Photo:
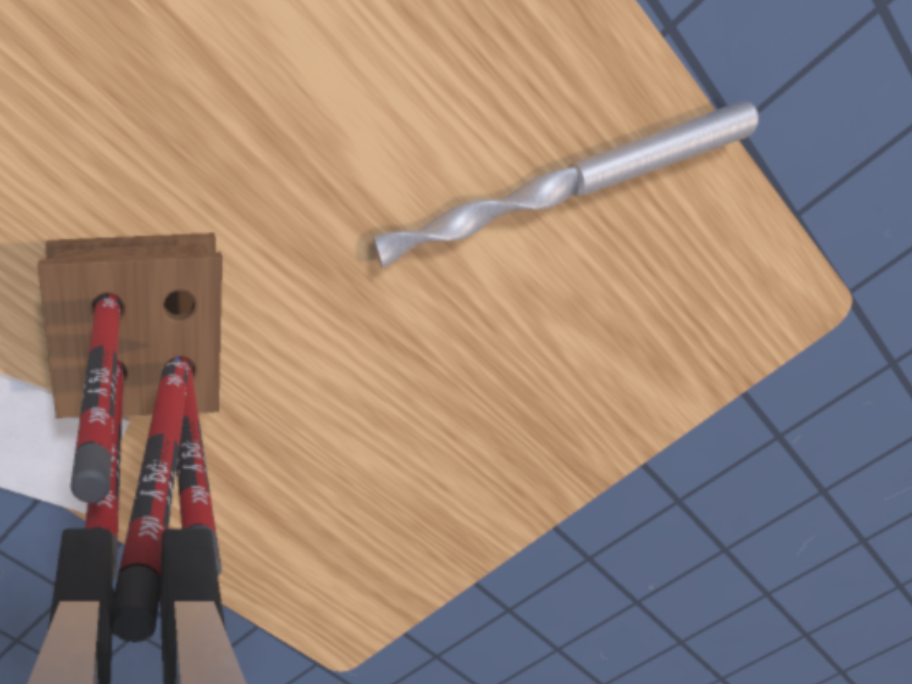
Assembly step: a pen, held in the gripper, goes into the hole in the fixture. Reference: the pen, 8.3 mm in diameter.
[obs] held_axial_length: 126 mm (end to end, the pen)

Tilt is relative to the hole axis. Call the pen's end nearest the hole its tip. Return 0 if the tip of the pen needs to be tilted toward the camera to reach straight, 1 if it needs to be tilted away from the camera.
0
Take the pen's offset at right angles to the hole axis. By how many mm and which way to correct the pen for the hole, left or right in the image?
2.6 mm right
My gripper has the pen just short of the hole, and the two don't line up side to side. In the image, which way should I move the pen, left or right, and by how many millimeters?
Right, 2.6 mm
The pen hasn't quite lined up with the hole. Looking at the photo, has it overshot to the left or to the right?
It has overshot to the left.
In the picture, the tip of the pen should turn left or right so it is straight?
left
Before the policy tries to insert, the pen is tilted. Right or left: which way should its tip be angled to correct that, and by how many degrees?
Left, 6 degrees
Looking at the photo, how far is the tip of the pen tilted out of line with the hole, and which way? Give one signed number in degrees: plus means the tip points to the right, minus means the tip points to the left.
6°
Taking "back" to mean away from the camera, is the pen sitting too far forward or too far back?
too far back
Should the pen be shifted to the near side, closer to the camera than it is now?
Yes
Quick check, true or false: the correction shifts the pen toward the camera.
True
